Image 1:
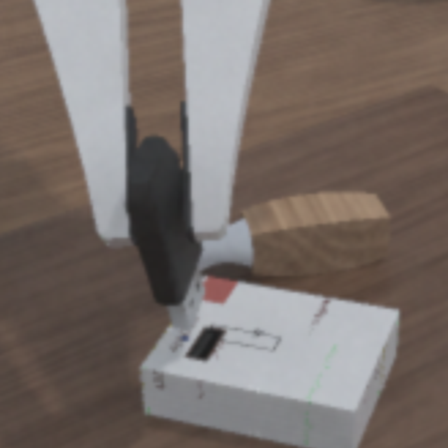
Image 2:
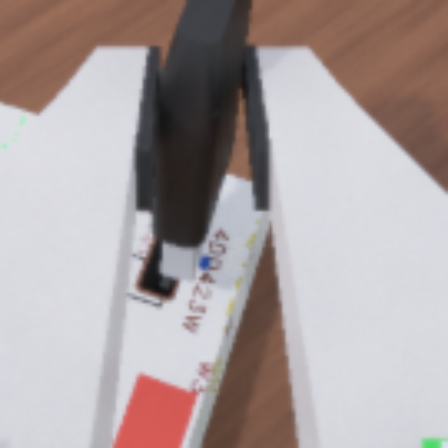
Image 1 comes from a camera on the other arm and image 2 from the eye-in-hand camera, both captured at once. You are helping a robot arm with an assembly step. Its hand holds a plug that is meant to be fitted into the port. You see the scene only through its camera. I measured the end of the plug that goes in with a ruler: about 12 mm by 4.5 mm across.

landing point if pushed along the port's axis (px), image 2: [193, 261]
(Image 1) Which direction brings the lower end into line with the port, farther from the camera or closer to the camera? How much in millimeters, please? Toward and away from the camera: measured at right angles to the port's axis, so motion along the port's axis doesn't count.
closer, 1.8 mm
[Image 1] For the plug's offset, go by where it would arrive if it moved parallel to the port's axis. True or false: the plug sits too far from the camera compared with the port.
True
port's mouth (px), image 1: [206, 343]
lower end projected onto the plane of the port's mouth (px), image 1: [191, 339]
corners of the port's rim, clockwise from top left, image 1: [206, 327], [225, 330], [206, 360], [186, 356]
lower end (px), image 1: [189, 310]
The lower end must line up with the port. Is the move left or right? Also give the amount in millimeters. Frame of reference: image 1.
right, 3.2 mm
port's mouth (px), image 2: [169, 250]
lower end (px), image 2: [188, 241]
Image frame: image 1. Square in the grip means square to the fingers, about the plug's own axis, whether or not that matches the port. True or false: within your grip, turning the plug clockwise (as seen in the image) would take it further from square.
True
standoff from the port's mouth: 8.3 mm
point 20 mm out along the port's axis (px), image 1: [201, 270]
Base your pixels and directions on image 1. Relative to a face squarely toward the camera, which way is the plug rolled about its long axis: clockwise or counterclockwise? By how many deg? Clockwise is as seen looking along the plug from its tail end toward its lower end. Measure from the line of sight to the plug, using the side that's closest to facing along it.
clockwise, 28 degrees
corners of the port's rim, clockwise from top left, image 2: [168, 205], [199, 215], [170, 298], [137, 287]
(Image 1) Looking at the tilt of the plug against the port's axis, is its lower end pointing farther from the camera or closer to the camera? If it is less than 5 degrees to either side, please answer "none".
farther
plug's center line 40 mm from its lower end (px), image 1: [152, 180]
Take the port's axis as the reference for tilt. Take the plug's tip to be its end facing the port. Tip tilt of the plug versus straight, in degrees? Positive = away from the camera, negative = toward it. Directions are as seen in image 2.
-13°
